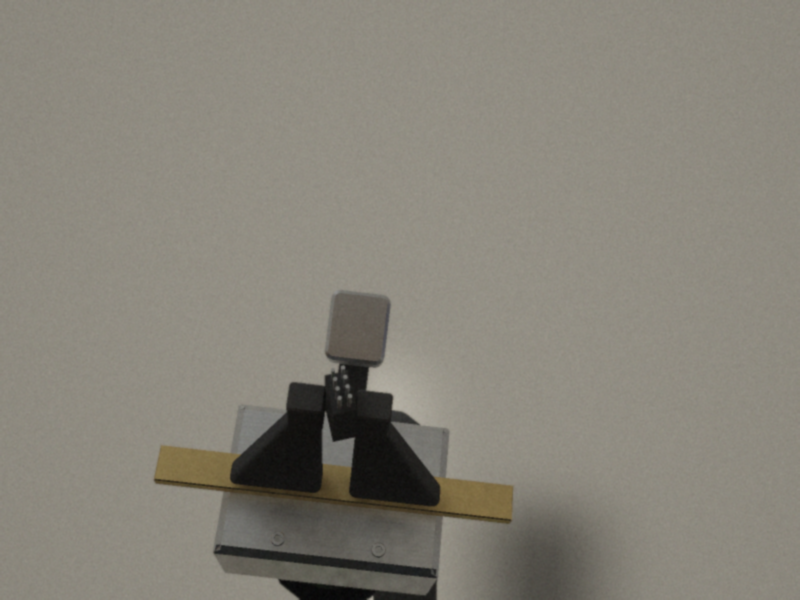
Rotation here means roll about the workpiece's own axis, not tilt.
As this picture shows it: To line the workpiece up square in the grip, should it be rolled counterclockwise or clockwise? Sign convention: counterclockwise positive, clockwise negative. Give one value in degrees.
-19.5

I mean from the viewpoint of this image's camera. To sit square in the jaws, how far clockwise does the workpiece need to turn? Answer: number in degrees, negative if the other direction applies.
19.5

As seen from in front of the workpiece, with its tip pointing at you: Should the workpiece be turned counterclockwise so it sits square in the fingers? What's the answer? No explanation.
no

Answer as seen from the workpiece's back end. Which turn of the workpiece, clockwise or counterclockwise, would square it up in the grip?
counterclockwise
